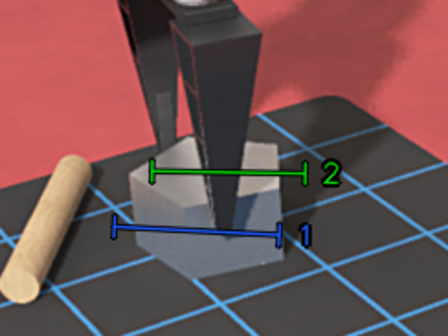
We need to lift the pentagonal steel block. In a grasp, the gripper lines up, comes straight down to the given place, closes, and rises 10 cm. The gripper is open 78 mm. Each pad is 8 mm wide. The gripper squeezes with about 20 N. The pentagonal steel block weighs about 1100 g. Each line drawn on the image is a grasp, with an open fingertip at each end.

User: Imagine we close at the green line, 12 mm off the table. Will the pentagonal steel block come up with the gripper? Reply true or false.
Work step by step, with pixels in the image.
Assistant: Open fingertips: [152, 171] and [305, 173]
Way in: clear.
Between the pads: nothing. They close 10 mm to the side of it.
Answer: false
